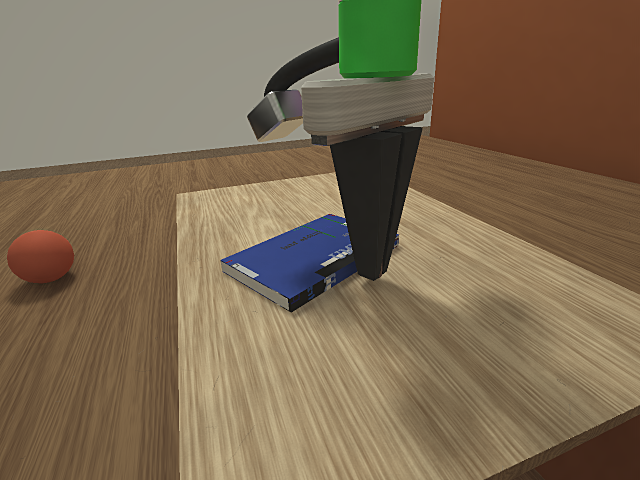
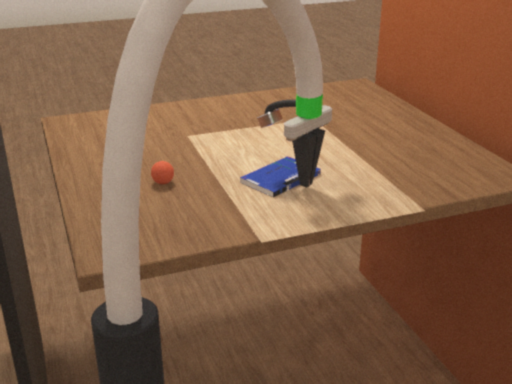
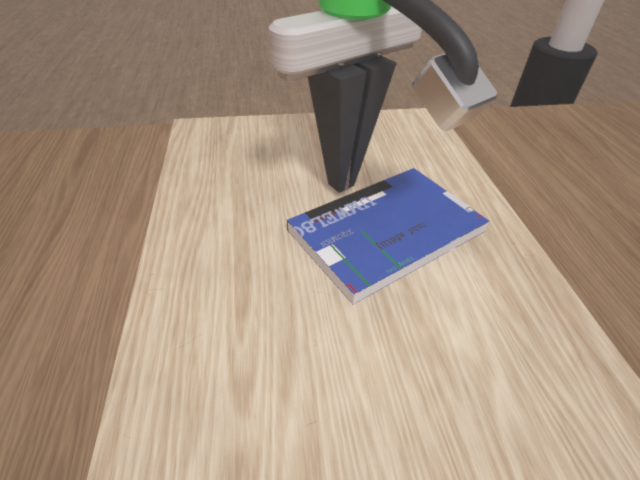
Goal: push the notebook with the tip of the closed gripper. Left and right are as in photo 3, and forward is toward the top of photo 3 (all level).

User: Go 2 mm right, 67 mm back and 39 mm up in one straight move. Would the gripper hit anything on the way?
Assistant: No
